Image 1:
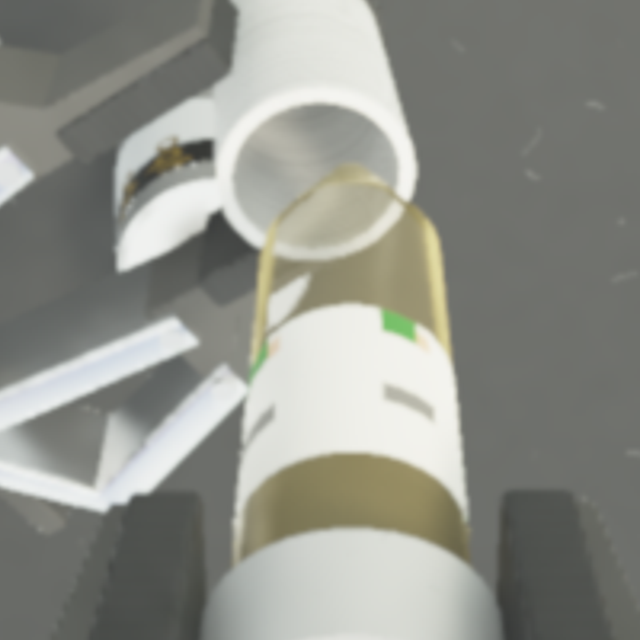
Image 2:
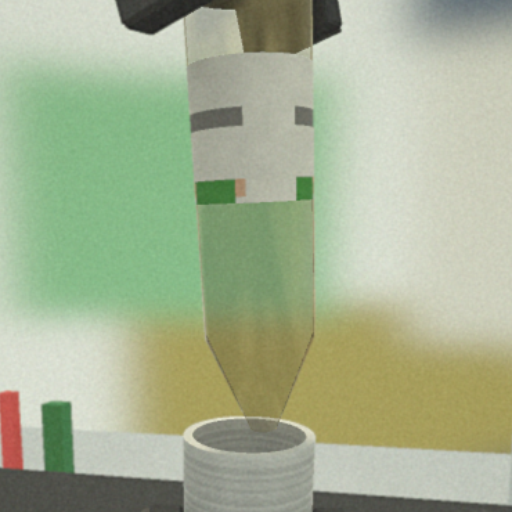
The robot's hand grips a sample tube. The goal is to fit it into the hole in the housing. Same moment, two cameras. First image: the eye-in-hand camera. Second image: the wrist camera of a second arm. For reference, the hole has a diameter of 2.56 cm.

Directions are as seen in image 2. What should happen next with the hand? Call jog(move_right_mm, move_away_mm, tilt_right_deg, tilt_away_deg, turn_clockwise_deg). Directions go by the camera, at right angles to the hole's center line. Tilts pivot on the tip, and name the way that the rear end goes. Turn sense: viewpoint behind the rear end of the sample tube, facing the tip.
jog(-3.2, -4.0, 3, 5, 0)
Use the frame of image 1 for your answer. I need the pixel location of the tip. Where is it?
(350,180)
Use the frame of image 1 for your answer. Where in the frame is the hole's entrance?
(316,177)
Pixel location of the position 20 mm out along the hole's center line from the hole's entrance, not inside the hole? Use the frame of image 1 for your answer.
(328,250)
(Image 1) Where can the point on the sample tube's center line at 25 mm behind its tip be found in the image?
(350,273)
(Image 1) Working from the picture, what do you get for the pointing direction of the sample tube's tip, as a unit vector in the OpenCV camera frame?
[0.00, -0.55, 0.84]
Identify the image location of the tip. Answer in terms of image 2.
(263,427)
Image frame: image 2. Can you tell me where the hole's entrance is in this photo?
(249,434)
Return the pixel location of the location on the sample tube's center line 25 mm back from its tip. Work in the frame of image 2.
(259,320)
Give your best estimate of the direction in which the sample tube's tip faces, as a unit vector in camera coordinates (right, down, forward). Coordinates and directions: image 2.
[0.04, 0.95, 0.30]
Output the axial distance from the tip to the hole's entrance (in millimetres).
0.5
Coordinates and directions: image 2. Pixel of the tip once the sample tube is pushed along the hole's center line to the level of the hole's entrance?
(263,429)
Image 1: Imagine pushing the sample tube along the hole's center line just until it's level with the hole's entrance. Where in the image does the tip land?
(350,178)
